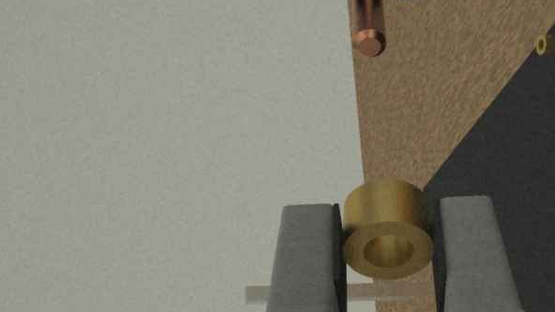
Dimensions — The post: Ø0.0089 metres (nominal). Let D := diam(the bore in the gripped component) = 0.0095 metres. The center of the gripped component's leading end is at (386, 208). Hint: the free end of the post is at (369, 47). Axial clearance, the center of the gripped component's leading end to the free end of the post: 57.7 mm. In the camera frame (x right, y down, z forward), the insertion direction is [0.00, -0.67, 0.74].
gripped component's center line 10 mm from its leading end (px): (388, 248)
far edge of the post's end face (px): (370, 56)
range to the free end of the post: 18.2 cm
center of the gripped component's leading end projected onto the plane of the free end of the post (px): (377, 44)
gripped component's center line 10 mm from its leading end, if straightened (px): (388, 248)
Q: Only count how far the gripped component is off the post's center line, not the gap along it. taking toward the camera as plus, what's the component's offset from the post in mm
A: +1 mm
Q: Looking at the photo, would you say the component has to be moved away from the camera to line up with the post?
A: Yes
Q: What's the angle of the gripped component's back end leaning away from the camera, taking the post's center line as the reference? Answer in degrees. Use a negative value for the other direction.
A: 0
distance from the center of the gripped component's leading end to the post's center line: 0.002 m
